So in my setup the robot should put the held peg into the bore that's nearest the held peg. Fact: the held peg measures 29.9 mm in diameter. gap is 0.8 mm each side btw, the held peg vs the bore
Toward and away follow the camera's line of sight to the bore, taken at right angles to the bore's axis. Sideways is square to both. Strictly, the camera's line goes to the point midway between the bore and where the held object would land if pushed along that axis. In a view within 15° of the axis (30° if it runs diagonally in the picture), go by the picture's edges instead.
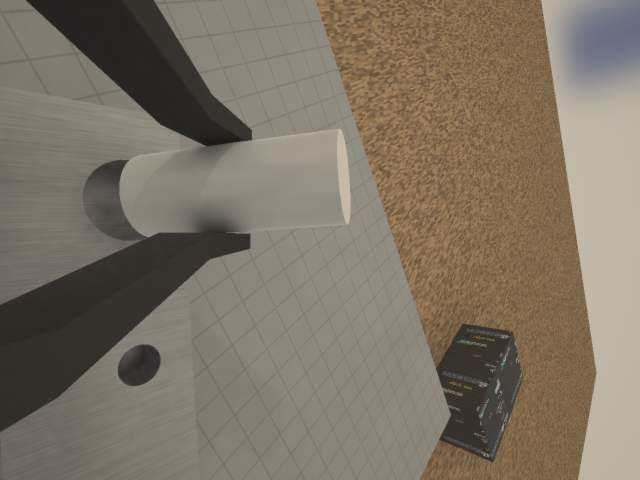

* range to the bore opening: 15.1 cm
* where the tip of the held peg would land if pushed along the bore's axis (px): (138, 200)
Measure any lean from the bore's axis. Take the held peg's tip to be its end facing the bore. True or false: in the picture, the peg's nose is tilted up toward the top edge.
True
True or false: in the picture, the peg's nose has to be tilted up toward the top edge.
False
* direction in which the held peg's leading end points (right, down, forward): [-0.97, 0.06, 0.23]
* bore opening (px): (130, 200)
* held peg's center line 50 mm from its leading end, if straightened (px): (217, 174)
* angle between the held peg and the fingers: 91.9°
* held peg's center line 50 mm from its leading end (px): (281, 183)
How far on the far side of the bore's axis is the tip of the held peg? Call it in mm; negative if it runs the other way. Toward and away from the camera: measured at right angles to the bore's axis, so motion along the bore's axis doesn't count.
2.8
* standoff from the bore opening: 13.8 mm
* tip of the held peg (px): (150, 196)
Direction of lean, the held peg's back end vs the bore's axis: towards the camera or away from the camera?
away
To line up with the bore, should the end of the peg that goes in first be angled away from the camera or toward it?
away
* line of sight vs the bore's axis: 17.0°
